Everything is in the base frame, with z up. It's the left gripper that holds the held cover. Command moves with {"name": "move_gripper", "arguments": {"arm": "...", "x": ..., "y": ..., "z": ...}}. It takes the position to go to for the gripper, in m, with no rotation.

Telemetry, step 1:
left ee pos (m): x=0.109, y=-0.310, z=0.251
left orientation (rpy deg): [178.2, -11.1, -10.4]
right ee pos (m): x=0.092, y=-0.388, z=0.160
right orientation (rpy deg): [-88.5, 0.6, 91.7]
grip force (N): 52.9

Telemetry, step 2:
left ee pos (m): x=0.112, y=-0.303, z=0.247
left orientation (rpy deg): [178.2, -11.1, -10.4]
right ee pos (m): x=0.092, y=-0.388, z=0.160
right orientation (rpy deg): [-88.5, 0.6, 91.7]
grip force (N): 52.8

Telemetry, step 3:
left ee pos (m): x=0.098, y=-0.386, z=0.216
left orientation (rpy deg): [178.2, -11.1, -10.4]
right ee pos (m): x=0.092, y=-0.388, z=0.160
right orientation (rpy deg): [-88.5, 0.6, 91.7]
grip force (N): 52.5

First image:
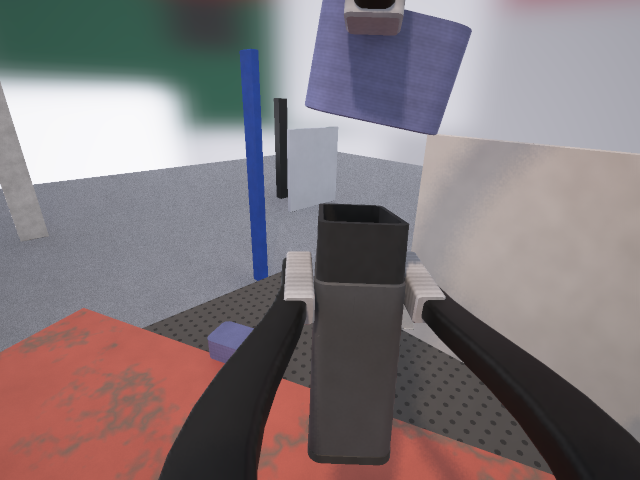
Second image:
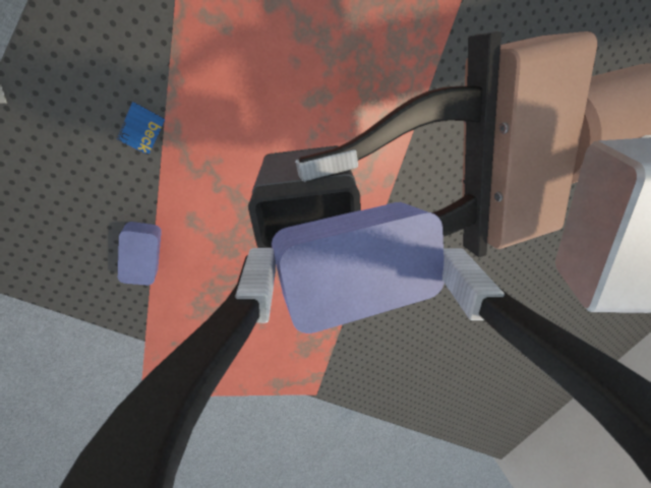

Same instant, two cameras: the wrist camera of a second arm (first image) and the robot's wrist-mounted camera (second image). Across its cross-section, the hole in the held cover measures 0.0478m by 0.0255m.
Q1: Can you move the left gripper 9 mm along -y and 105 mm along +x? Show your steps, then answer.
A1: Now at x=0.098, y=-0.386, z=0.216
Move by x=0.105, y=-0.009, z=0.000
x: 0.098 + 0.105 = 0.203
y: -0.386 - 0.009 = -0.395
z: 0.216 + 0.000 = 0.216
Answer: {"name": "move_gripper", "arguments": {"arm": "left", "x": 0.203, "y": -0.395, "z": 0.216}}

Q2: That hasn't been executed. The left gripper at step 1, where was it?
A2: x=0.109, y=-0.310, z=0.251
